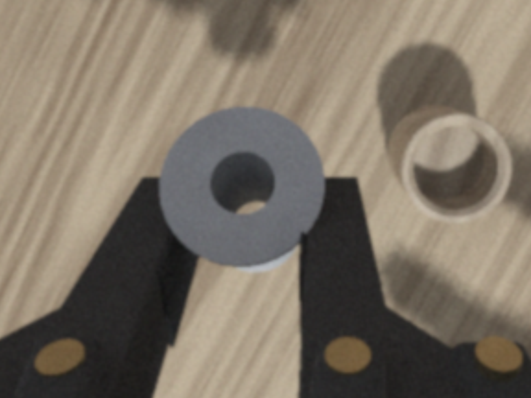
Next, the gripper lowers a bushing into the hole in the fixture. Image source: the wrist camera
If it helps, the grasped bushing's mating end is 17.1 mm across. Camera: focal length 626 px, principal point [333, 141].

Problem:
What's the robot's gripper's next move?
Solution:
Swing the bushing's tail end 26.7 degrees down in the image, pivoting on its tip. Shift the bushing 44 mm right and 5 mm up in the image. Then push it straight in.
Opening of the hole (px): [457, 169]
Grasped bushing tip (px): [256, 225]
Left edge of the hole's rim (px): [414, 169]
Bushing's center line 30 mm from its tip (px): [242, 182]
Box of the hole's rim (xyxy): [414, 126, 499, 211]
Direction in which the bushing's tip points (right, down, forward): [-0.05, 0.33, 0.94]
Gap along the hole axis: 29 mm
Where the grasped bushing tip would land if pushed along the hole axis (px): [267, 192]
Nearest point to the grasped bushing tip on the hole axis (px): [492, 196]
